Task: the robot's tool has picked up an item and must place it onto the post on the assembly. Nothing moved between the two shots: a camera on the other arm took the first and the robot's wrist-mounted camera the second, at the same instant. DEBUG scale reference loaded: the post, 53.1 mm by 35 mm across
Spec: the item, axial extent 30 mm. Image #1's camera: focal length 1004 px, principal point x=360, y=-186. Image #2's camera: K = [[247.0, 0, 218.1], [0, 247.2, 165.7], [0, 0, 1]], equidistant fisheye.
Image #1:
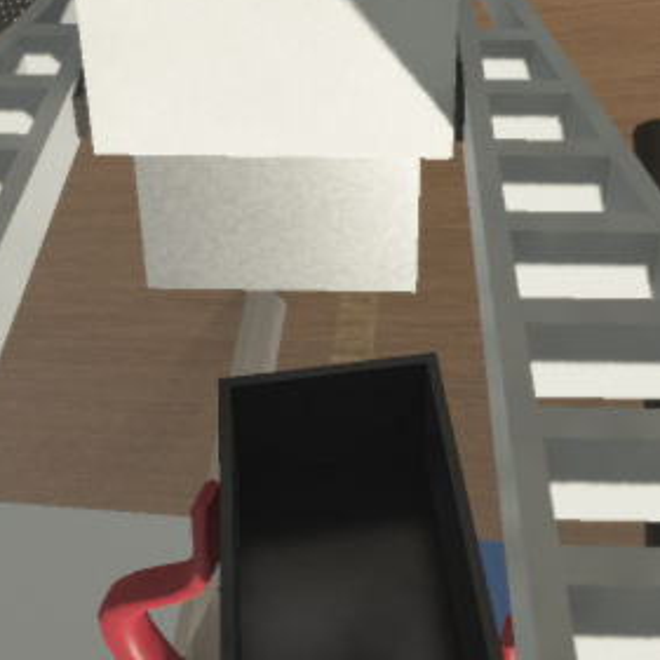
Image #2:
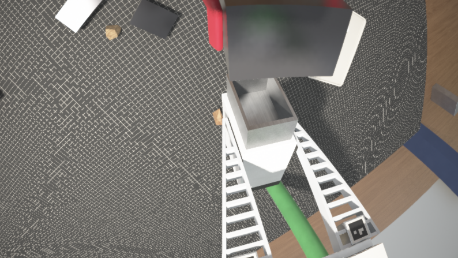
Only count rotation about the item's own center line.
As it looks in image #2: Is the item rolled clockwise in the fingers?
yes

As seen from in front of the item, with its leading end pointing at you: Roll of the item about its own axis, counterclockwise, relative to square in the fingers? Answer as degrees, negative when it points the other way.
+30
